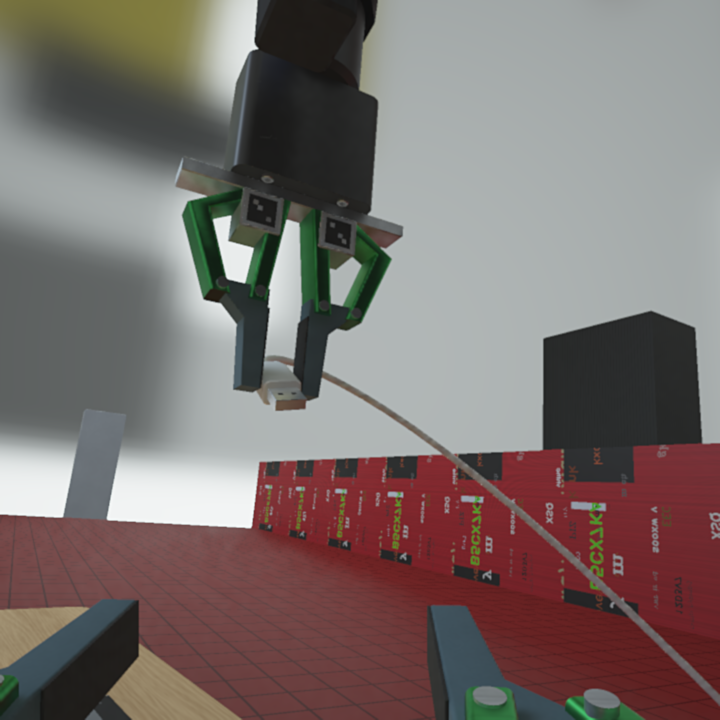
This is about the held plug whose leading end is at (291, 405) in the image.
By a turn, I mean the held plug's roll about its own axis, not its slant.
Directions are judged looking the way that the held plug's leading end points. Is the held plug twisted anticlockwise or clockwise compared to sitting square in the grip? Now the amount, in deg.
Clockwise, 11.3 deg
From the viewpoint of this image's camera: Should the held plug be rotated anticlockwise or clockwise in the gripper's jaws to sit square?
Clockwise
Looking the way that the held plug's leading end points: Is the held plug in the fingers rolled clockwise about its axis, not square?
Yes
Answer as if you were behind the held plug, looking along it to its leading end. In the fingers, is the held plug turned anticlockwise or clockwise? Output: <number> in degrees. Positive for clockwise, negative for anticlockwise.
11.3
